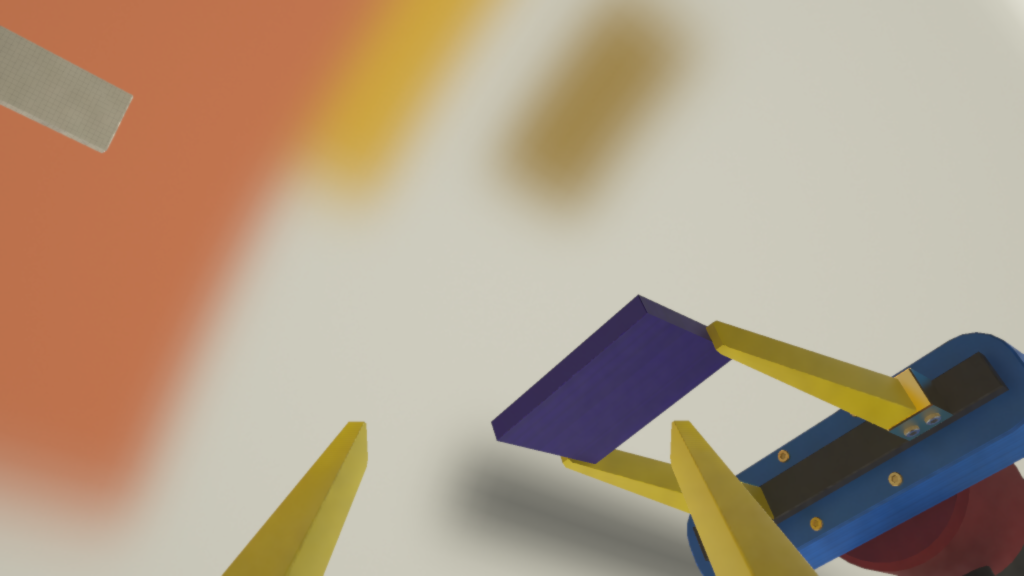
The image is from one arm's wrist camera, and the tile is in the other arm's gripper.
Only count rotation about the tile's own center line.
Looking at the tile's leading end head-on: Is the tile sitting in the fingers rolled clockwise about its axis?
no
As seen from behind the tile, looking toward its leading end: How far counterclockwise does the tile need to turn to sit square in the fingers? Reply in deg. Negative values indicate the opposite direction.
+2.5
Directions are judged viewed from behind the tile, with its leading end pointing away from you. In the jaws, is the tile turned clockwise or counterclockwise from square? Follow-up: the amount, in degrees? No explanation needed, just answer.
clockwise, 2.5°
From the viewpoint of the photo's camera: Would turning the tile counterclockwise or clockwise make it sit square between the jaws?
clockwise
